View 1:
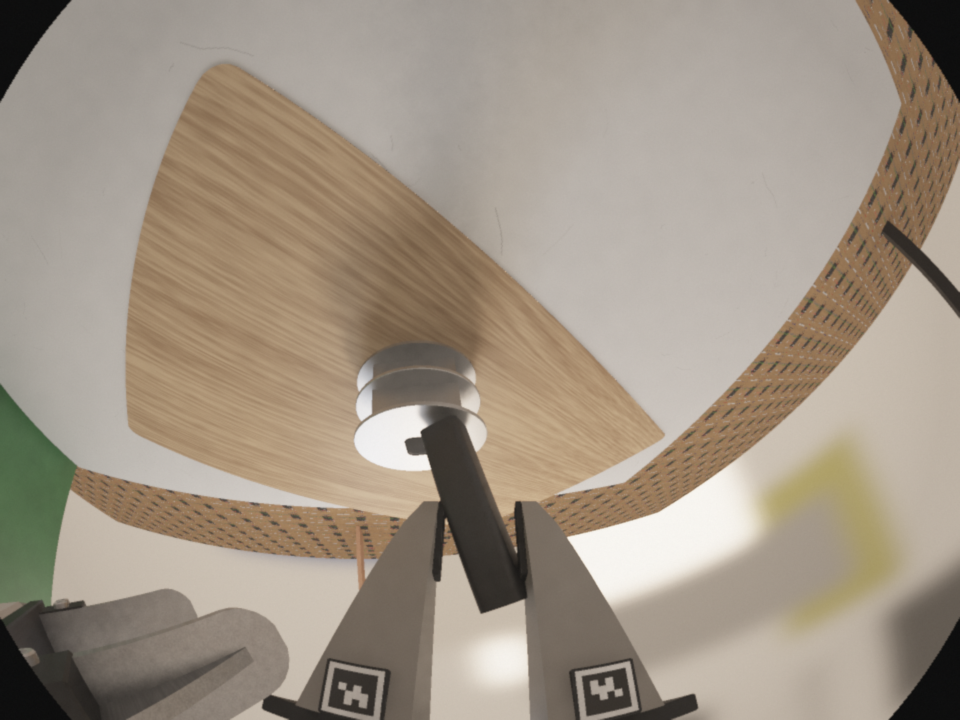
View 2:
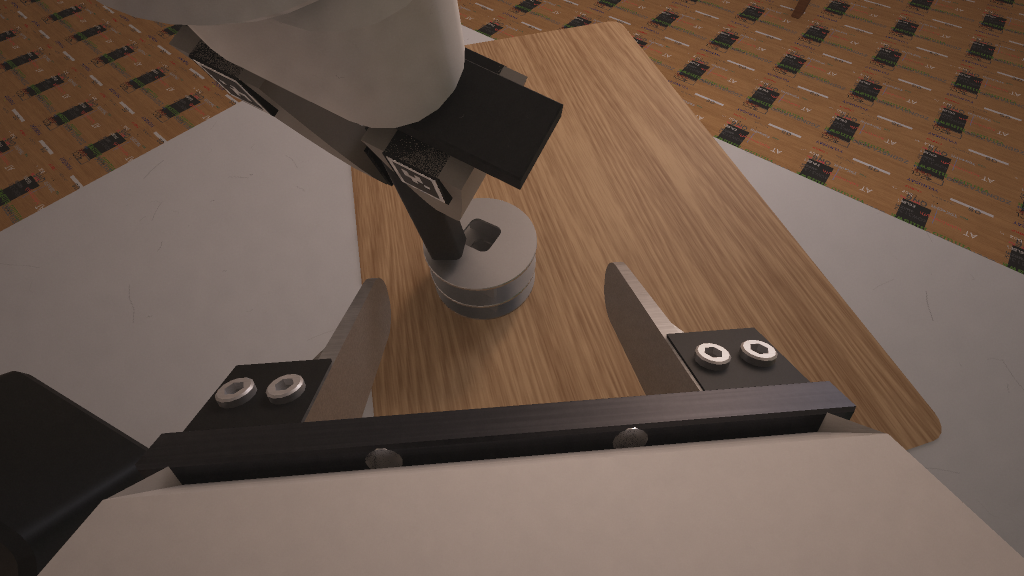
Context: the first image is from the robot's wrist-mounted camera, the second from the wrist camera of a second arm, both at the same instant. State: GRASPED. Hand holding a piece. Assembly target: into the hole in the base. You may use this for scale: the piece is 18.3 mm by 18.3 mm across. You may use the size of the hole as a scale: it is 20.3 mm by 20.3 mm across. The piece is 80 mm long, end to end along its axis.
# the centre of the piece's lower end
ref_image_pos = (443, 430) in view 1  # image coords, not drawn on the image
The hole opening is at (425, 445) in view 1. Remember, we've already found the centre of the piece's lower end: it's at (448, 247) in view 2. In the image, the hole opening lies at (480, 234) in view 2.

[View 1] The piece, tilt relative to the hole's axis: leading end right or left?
Left
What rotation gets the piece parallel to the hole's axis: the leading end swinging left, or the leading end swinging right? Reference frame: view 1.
Right
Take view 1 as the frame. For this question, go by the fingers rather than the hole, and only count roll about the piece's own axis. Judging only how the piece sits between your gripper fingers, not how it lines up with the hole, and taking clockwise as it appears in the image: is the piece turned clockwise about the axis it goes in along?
No
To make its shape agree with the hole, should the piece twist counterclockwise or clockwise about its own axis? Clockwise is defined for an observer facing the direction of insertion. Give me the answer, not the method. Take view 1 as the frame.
Clockwise
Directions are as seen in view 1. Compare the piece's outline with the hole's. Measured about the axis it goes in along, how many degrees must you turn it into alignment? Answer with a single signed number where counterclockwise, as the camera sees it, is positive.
-23 degrees
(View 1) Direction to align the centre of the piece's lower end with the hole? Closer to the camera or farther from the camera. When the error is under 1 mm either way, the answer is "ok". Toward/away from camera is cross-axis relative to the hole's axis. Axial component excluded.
Farther
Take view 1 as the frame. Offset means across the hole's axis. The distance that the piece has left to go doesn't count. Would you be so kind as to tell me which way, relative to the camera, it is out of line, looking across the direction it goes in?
Toward the camera
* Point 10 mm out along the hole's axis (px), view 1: (427, 463)
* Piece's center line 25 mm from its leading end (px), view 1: (460, 479)
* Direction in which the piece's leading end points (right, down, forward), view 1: [-0.33, -0.71, 0.62]
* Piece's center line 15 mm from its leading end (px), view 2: (440, 228)
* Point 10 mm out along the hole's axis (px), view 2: (478, 223)
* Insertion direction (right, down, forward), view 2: [0.02, 0.51, 0.86]
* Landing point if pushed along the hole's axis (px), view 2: (449, 249)
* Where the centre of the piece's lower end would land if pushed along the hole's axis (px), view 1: (443, 425)
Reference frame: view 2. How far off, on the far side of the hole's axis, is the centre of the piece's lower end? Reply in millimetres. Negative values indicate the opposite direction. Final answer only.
-6.9
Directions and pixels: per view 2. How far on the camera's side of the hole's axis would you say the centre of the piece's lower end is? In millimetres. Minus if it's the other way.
6.9
